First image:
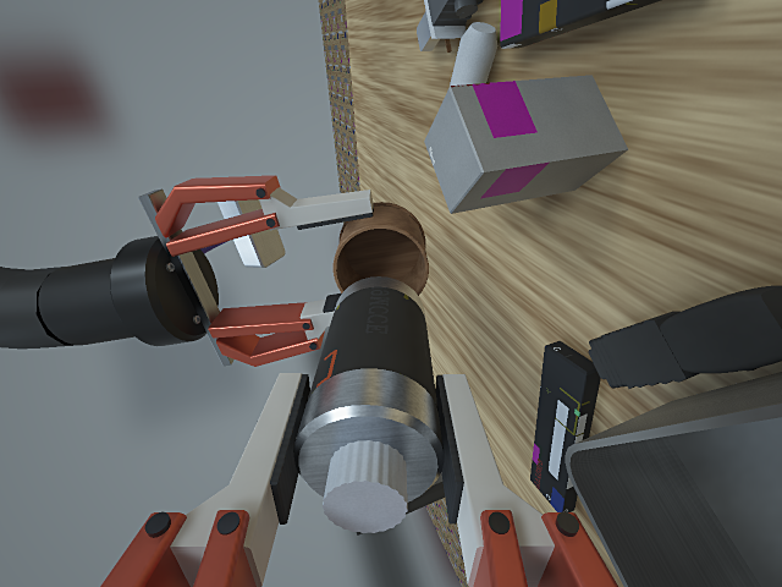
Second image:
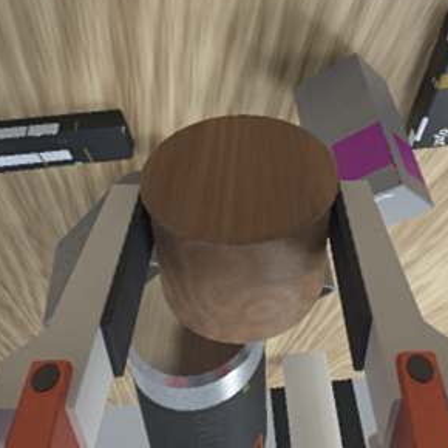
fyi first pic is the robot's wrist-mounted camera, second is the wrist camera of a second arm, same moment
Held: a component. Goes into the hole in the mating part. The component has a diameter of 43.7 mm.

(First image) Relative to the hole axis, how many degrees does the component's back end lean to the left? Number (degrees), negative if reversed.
0.9
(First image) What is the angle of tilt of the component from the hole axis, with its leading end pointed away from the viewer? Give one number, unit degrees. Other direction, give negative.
0.8
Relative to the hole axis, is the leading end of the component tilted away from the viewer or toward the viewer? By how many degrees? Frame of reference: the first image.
0.8 degrees away
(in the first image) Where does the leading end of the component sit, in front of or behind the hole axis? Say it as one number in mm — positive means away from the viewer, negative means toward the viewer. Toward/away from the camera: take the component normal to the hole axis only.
16
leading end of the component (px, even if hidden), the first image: (380, 315)
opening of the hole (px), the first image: (380, 271)
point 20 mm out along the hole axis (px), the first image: (379, 289)
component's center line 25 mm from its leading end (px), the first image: (377, 345)
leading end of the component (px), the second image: (194, 311)
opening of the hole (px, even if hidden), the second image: (243, 265)
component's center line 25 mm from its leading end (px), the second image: (200, 359)
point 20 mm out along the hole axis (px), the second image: (244, 308)
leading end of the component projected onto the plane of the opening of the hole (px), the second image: (190, 275)
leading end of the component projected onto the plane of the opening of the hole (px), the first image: (380, 298)
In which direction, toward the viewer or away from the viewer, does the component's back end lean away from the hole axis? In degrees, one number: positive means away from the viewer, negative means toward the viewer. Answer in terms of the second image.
-0.8
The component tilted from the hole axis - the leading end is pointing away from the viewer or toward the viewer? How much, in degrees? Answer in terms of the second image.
0.8 degrees away
